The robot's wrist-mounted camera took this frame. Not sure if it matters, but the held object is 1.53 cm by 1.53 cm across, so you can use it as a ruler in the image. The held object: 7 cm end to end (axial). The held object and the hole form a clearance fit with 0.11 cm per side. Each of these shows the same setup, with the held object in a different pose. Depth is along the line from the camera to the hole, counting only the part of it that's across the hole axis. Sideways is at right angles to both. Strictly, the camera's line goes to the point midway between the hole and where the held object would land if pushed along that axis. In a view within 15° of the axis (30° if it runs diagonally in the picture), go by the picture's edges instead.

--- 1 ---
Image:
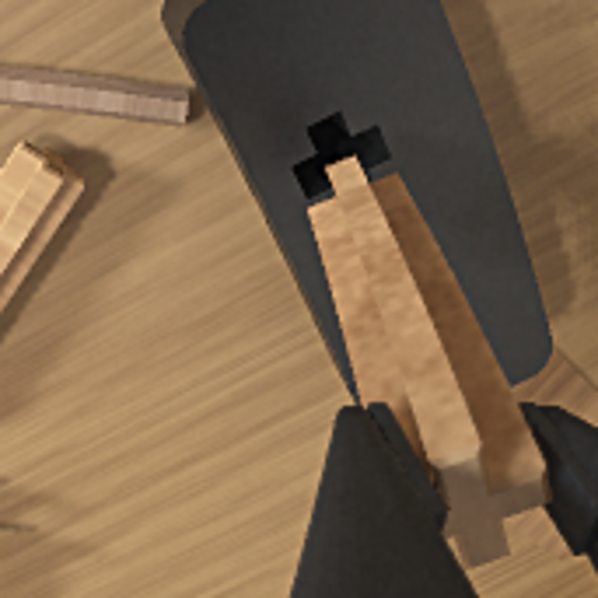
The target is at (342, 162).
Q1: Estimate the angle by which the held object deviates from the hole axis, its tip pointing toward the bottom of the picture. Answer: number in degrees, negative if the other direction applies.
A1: -4.7
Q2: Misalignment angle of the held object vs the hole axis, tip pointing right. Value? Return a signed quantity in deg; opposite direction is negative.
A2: 7.0
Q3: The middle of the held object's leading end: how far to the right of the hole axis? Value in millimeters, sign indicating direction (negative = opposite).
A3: -3.2
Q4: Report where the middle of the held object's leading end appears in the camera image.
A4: (356, 202)
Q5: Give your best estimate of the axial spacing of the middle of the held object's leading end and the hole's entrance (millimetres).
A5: 19.1

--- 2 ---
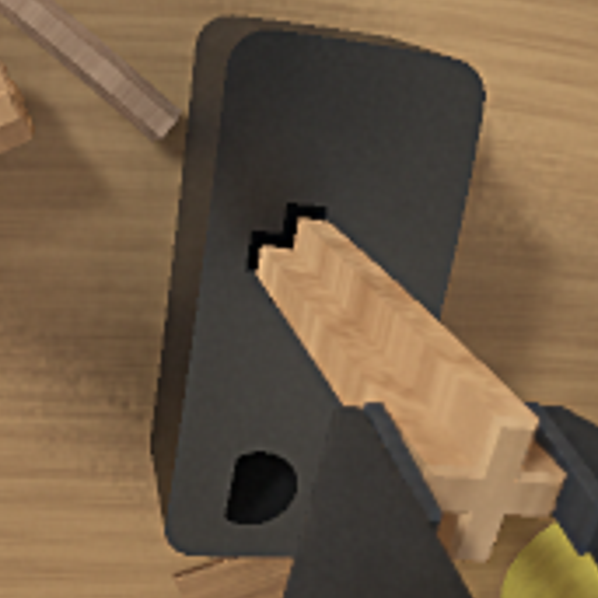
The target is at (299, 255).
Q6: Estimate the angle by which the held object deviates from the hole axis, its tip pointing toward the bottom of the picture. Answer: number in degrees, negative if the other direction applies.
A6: 3.2
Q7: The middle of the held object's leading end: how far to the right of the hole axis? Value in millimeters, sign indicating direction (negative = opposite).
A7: -0.5
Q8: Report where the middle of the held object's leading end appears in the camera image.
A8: (304, 265)
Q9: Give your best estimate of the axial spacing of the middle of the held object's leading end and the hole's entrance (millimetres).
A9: 5.1

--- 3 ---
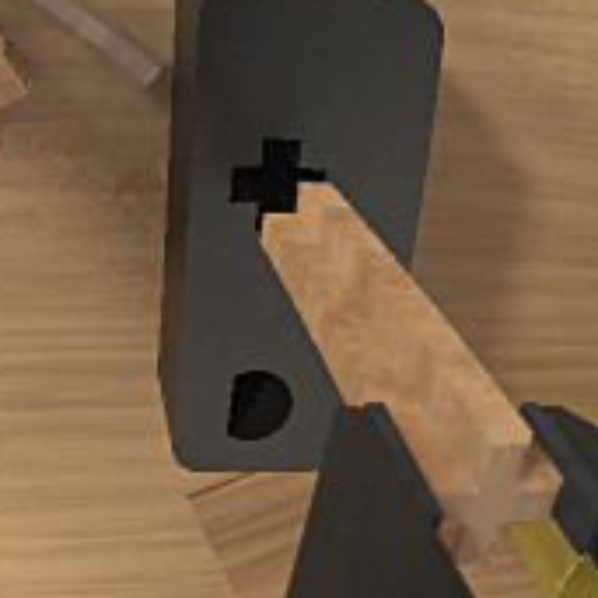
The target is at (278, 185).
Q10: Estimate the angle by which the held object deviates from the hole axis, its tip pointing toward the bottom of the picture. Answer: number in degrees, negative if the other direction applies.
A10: 0.0
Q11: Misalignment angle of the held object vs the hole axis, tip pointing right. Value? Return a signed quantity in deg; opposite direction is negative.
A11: 0.0
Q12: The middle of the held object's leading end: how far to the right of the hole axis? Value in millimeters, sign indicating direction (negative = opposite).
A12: 0.0
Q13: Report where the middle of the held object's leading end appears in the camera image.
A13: (308, 227)
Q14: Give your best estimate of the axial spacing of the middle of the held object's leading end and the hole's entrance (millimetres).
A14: 21.3

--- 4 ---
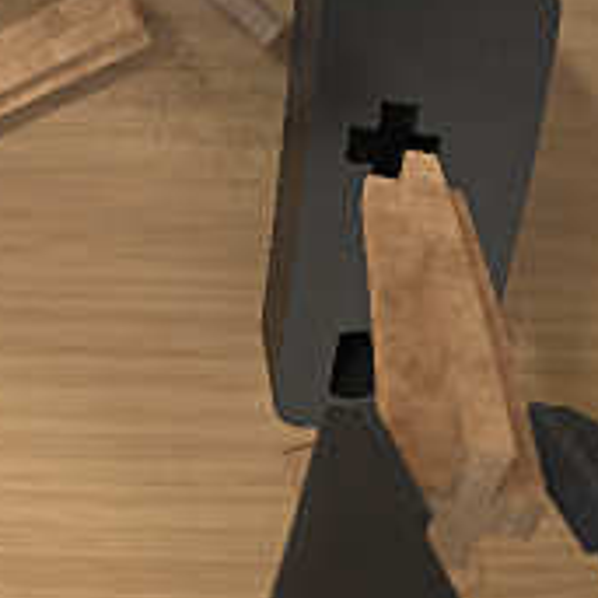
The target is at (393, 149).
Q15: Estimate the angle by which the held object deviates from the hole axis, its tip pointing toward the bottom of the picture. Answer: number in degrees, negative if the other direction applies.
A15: -4.0
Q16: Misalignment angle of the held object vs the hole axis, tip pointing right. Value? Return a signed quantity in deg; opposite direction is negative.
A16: 8.4
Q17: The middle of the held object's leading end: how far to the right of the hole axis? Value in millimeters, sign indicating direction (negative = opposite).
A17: -3.0
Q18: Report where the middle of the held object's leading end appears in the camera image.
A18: (411, 195)
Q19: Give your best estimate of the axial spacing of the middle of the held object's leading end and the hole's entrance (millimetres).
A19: 24.2

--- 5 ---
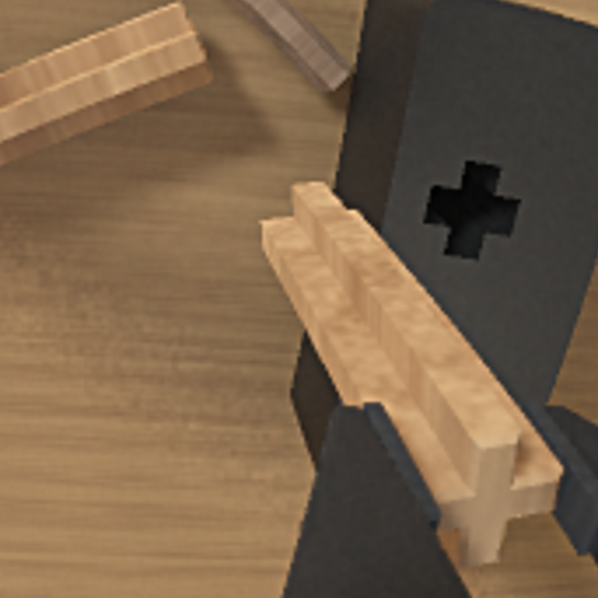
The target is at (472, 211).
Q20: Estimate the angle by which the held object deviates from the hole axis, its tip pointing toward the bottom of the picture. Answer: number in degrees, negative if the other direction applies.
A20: -0.3
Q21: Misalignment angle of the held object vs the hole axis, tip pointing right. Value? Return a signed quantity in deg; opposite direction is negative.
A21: -2.2
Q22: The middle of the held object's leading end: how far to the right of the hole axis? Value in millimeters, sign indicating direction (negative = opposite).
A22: -31.0
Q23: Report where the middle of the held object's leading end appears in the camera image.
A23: (308, 227)
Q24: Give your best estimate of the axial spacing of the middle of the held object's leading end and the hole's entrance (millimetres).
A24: 7.3

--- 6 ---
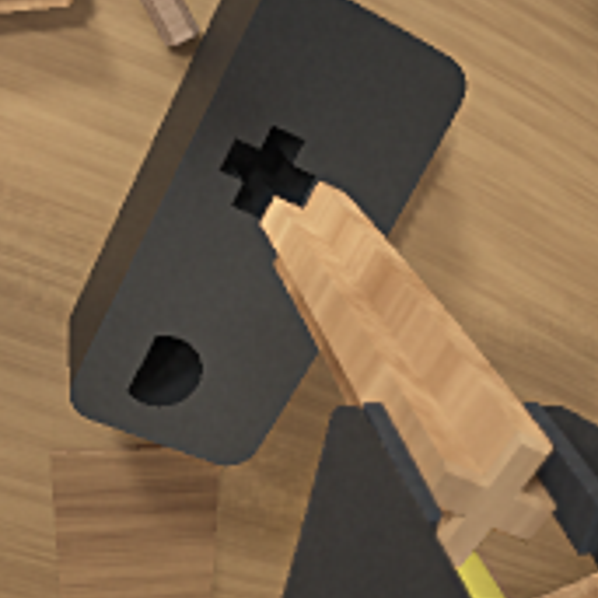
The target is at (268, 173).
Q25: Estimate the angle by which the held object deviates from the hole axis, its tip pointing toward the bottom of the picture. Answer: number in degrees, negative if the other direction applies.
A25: 0.0
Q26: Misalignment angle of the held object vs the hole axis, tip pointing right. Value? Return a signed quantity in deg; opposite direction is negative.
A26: 0.0
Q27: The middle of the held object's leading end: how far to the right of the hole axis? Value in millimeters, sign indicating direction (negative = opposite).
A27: 0.2
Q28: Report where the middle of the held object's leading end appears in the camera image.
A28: (308, 227)
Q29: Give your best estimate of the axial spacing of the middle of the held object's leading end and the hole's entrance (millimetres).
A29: 29.0

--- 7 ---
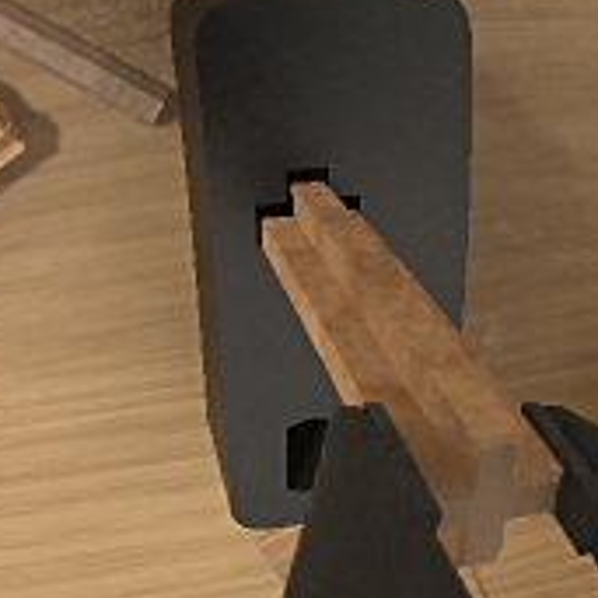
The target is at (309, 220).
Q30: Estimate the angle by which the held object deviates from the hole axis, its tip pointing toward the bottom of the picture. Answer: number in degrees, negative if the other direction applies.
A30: -0.1
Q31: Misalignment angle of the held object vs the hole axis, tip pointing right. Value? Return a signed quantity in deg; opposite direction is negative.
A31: 0.0
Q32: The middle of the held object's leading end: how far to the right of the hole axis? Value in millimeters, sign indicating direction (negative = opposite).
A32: -0.8
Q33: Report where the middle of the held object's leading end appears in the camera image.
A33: (308, 227)
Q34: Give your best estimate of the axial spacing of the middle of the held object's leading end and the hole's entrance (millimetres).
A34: 2.7

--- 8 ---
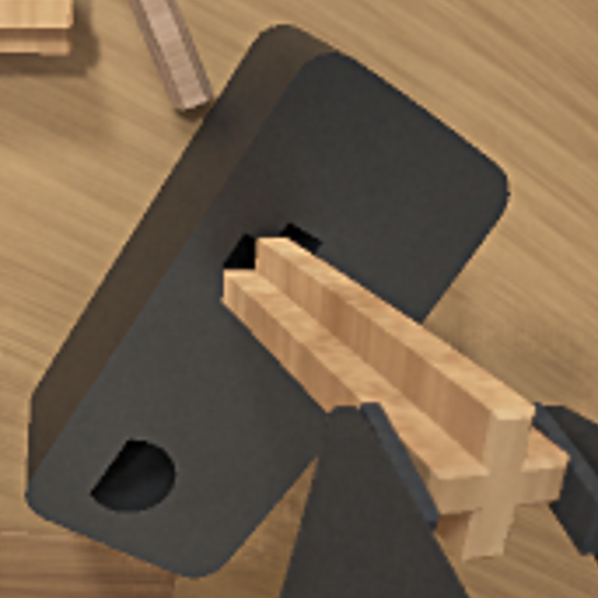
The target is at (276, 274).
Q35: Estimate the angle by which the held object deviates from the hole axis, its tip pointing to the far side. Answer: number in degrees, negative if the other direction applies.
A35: 5.3
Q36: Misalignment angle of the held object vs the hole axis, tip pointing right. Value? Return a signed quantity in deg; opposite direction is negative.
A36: -9.4
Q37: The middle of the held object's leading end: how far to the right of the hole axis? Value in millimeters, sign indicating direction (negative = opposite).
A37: -1.9
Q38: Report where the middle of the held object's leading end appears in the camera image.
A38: (268, 284)
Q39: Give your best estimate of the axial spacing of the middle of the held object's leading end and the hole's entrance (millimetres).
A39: 3.8
